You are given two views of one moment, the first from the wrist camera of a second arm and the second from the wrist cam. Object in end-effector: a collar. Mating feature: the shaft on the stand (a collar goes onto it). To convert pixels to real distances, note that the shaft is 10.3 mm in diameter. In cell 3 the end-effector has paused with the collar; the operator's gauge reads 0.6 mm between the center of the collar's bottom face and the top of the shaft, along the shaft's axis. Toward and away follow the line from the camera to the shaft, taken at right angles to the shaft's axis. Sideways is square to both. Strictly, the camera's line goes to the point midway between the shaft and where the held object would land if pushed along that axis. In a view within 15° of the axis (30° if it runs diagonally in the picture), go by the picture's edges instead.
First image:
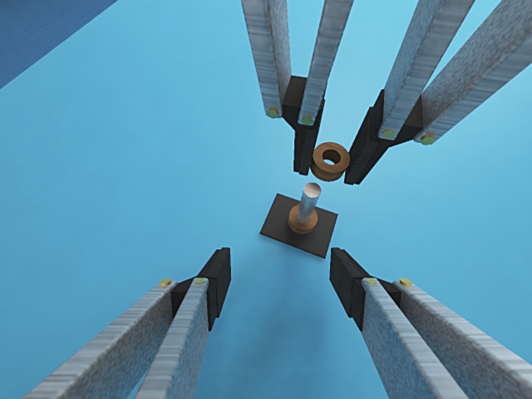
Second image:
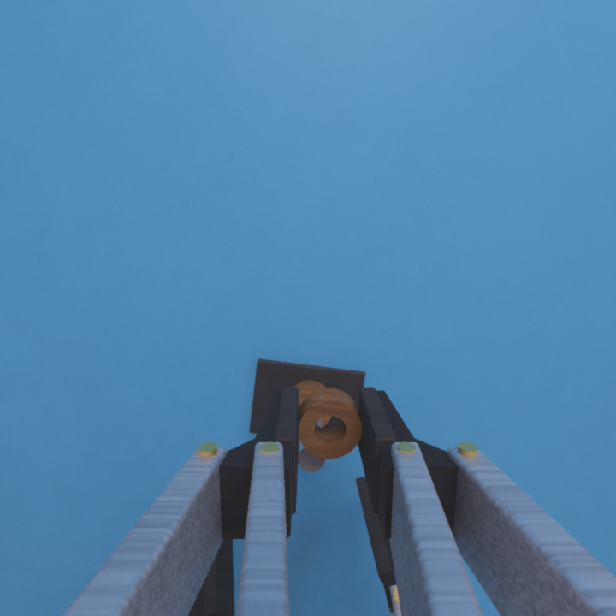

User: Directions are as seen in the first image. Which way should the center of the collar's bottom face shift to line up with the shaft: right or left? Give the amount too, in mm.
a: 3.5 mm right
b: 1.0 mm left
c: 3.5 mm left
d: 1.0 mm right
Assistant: c
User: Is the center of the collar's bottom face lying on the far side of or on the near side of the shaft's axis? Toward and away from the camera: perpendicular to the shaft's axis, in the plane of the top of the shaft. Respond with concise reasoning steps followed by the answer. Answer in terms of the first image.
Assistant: The first image: leading end at (326, 167), shaft at (312, 189)
The second image: leading end at (327, 415), shaft at (311, 459)
Let g be the gap along the axis, d the offset away from the first image's camera, and s the offset to the right in the first image
s ≈ 3.5 mm
In the first image it looks 16.0 mm out along the axis: 0.51 g + 0.86 d - 0.02 s = 16.0
In the second image it looks -14.6 mm out along the axis: 0.52 g - 0.84 d + 0.14 s = -14.6
Solving: g = 0.6 mm, d = 18.3 mm
Answer: far side
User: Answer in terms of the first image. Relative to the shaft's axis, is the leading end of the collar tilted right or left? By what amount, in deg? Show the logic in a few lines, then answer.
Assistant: Leading end at (326, 167)
10 mm back along its center line: (331, 157)
If it were straight, that would be at (330, 157)
The difference has a component of 0.6 px right
At about 1.76 px/mm, that's 0.6 / 1.76 = 0.3 mm
Its back end leans asin(0.3 / 10) = 2° that way, so its leading end points left
Answer: left, 2°
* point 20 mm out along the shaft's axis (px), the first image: (318, 170)
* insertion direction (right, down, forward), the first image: [0.01, 0.43, 0.90]
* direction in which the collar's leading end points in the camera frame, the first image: [-0.01, 0.40, 0.91]
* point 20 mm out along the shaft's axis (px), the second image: (312, 494)
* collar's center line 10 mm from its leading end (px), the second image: (330, 429)
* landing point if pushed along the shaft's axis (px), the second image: (327, 414)
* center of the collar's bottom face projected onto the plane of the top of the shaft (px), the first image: (326, 167)
